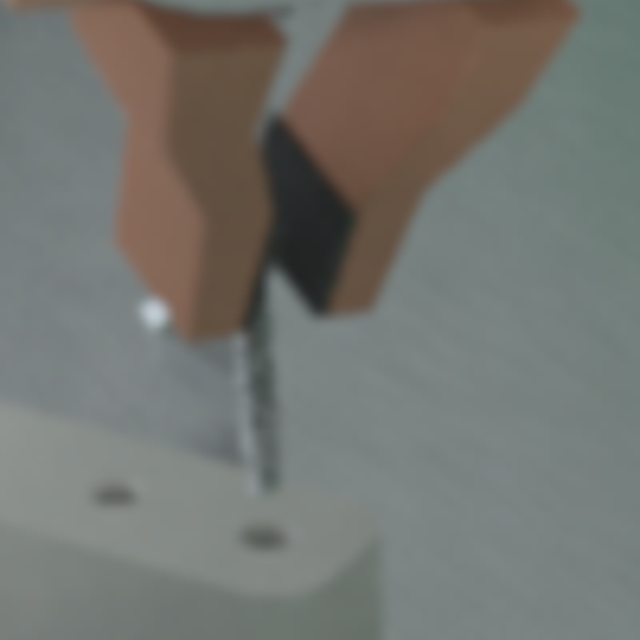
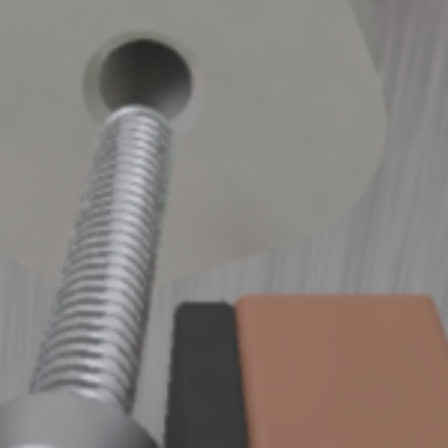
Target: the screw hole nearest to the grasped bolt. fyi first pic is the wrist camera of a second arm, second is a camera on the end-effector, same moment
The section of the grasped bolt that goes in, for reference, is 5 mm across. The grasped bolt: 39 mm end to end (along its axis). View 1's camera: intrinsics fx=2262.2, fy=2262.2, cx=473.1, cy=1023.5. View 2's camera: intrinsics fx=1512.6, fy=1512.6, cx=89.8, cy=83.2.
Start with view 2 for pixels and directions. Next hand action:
It's lined up and straight, so push it straight in.
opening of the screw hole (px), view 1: (267, 535)
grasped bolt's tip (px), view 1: (266, 487)
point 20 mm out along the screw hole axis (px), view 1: (258, 409)
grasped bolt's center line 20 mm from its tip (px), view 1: (256, 357)
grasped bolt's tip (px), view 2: (137, 139)
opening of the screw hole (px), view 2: (144, 88)
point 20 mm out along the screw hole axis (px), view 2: (112, 229)
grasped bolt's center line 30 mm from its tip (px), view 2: (77, 421)
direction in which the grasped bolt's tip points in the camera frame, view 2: [0.12, -0.39, 0.91]
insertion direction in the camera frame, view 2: [0.12, -0.39, 0.91]
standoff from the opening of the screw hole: 8 mm
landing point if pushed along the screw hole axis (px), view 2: (148, 91)
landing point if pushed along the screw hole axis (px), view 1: (270, 534)
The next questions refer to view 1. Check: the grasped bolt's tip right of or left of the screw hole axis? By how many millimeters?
0 mm
